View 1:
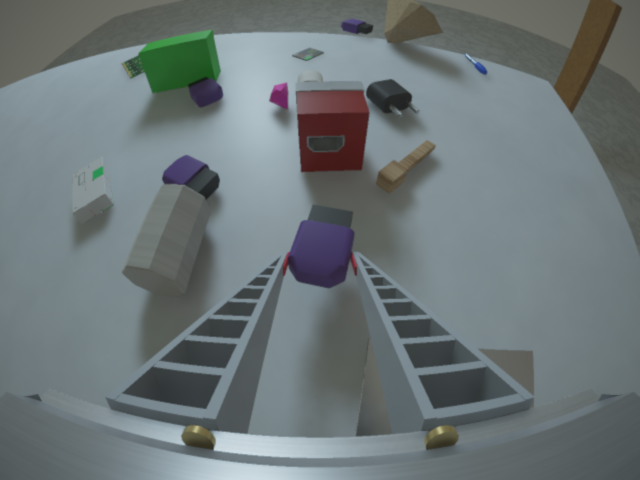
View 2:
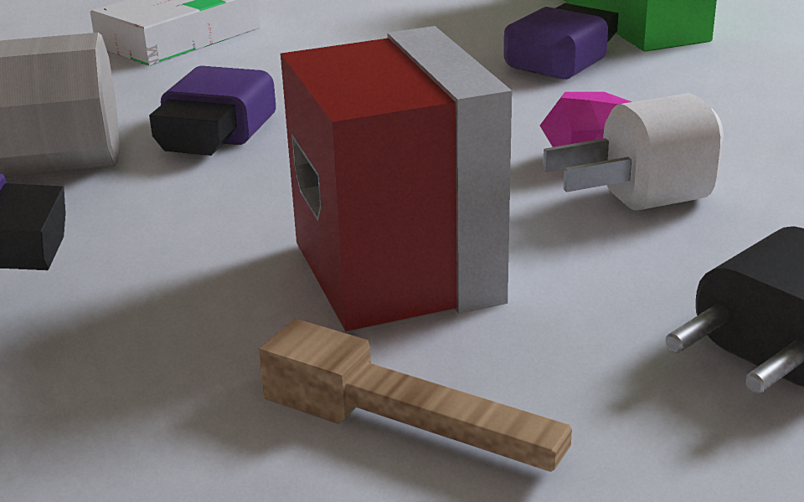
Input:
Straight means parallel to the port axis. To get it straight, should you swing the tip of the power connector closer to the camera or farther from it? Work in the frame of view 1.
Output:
closer
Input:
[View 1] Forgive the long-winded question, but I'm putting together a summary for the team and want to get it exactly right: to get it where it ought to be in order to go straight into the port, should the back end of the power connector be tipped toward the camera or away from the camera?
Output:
Away
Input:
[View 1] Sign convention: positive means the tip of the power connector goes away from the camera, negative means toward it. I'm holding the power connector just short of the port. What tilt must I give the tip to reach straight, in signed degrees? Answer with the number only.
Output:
-8
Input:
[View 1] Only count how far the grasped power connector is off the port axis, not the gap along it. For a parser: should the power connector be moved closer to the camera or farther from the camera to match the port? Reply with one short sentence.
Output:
It should be moved closer to the camera.
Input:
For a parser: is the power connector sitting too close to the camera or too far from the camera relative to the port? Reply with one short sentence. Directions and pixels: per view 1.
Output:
It is too far from the camera.
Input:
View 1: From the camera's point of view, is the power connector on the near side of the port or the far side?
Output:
The far side.
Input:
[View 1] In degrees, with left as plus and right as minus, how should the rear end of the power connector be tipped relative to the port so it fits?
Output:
-16°
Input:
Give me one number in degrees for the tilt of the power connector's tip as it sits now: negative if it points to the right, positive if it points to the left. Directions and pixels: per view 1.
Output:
-16°
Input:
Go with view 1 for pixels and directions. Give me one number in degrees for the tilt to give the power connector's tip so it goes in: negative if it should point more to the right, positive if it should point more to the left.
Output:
+16°
